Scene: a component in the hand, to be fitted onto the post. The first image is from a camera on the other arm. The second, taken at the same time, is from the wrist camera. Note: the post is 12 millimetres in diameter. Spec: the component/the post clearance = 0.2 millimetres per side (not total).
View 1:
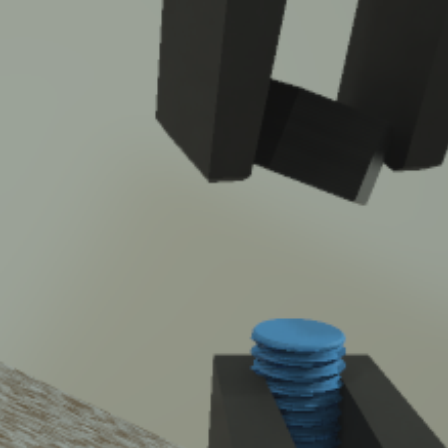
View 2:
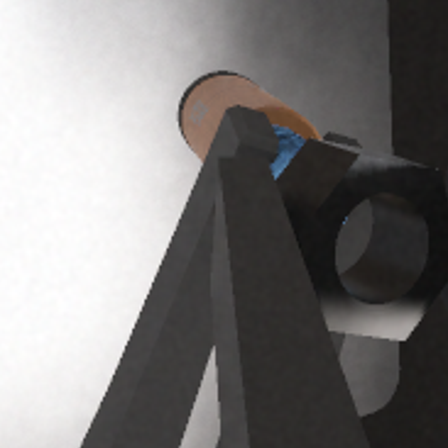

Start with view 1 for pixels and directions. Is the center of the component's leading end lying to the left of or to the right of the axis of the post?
Left
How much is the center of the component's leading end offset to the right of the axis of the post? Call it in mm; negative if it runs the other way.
-2.1
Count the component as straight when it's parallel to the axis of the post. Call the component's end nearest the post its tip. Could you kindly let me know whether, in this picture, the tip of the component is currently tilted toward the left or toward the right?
The tip is tilted toward the left.
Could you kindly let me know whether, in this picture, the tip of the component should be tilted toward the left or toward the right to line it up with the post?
The tip should be tilted toward the right.
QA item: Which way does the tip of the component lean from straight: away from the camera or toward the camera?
The tip leans 9° toward the camera.
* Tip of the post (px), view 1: [298, 331]
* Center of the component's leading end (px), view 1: [285, 175]
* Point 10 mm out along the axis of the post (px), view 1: [300, 254]
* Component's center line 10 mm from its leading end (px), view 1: [315, 101]
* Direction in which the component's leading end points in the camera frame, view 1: [-0.36, 0.93, 0.07]
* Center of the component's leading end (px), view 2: [328, 225]
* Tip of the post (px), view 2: [308, 198]
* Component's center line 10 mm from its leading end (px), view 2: [381, 248]
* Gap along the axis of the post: 20.0 mm
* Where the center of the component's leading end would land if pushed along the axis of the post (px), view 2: [294, 191]
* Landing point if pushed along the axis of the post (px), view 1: [281, 330]
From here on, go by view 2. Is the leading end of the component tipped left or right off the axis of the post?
Left
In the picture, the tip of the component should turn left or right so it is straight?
right
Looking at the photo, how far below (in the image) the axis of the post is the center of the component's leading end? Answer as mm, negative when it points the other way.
-0.9
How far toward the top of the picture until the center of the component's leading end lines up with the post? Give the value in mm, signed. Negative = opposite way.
-0.9
